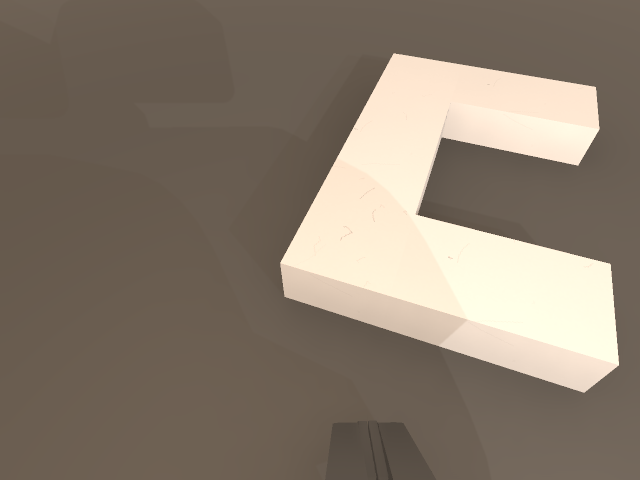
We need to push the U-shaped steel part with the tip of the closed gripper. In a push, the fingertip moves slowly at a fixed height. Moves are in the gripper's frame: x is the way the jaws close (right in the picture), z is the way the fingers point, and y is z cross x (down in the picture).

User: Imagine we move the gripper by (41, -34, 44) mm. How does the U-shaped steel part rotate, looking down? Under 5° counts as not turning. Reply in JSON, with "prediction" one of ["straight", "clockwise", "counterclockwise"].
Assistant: {"prediction": "counterclockwise"}

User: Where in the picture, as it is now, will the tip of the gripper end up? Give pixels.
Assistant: (487, 241)

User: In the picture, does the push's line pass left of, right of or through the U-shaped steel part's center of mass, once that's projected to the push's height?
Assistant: Right of it

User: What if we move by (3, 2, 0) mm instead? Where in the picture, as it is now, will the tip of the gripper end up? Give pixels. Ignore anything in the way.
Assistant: (380, 440)

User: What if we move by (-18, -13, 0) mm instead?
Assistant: (285, 381)
